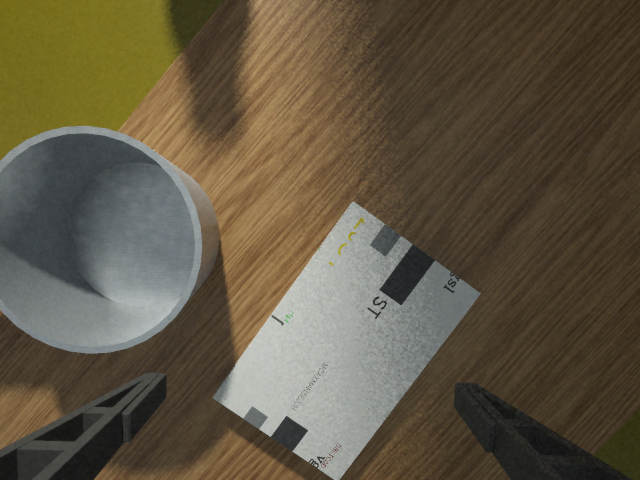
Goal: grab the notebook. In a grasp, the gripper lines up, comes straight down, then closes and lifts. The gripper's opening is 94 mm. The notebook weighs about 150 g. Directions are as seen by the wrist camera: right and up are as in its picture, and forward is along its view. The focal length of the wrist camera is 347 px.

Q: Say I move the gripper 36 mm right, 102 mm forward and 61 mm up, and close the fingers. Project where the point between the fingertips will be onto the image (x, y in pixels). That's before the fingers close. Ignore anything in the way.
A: (373, 220)

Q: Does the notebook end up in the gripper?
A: No

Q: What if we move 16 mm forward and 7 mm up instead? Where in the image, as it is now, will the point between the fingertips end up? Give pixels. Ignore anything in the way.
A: (312, 353)

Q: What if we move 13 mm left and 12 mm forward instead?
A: (275, 375)

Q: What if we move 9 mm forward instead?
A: (311, 378)

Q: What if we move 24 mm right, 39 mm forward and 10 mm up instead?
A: (368, 328)
